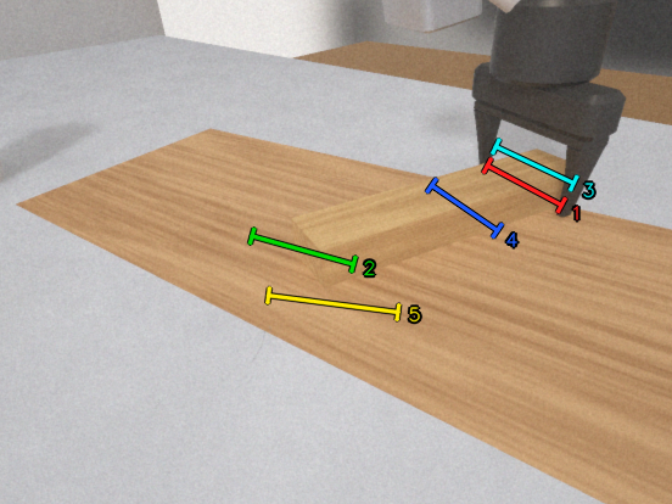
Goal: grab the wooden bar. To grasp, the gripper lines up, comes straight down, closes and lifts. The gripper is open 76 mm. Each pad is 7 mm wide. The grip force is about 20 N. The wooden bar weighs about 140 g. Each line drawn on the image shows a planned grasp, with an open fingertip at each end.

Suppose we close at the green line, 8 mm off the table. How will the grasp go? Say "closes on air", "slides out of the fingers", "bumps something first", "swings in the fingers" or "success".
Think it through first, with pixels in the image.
Open fingertips: [252, 236] and [353, 264]
Way in: a finger hits the wooden bar at [355, 236].
Answer: bumps something first
